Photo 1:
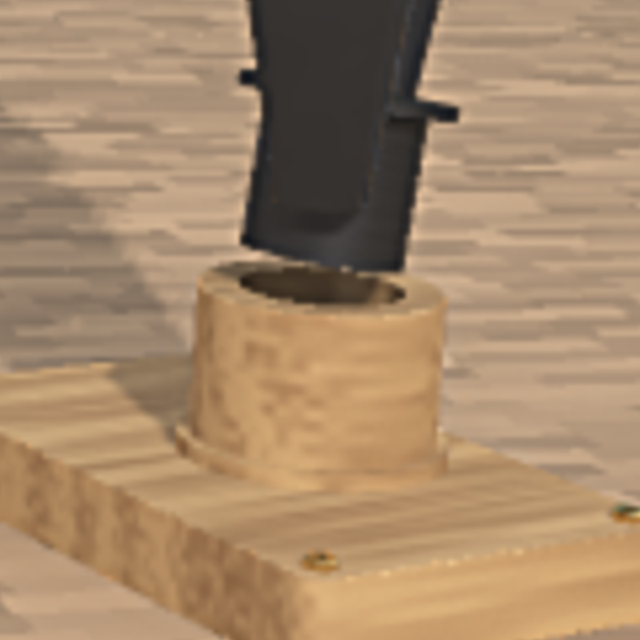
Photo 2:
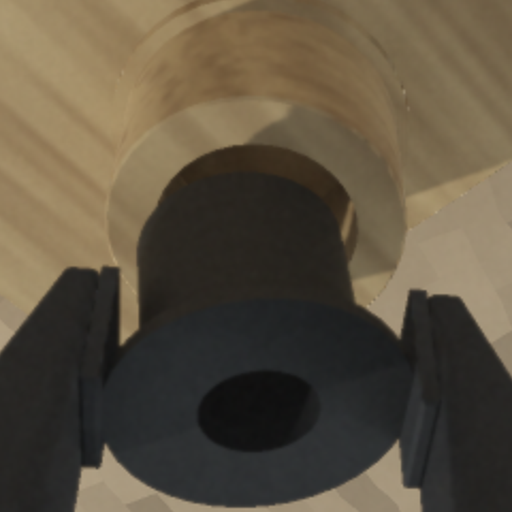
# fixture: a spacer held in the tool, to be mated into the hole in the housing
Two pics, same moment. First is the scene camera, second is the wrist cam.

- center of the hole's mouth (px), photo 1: (321, 286)
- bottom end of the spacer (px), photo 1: (321, 257)
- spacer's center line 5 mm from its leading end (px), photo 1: (326, 226)
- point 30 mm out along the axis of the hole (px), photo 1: (333, 100)
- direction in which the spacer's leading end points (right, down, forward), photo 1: [-0.17, 0.98, -0.03]
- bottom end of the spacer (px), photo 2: (240, 253)
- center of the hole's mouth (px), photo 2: (256, 232)
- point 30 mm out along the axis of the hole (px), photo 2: (248, 386)
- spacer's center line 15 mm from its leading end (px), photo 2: (250, 337)
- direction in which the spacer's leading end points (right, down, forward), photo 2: [-0.12, -0.71, 0.69]
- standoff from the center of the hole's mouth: 5 mm
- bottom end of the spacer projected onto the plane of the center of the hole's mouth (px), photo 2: (241, 230)
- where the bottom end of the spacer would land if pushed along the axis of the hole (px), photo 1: (319, 289)

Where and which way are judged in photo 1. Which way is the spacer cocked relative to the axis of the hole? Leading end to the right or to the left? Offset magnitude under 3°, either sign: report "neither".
left

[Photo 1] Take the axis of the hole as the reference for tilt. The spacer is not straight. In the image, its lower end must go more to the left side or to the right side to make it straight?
right

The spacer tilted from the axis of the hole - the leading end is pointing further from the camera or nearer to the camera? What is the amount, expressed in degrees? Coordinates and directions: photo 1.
6° nearer

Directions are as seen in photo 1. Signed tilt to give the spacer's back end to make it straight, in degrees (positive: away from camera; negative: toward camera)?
-6°

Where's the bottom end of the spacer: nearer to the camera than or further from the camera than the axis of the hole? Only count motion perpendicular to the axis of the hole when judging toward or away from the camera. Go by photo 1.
nearer

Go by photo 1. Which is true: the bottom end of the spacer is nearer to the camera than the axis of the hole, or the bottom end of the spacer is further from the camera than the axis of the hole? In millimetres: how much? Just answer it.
2 mm nearer

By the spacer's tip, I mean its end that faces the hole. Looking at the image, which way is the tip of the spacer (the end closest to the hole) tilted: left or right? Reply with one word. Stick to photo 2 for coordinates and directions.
left

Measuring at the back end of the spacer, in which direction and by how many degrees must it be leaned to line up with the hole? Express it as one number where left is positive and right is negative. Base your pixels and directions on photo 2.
+7°
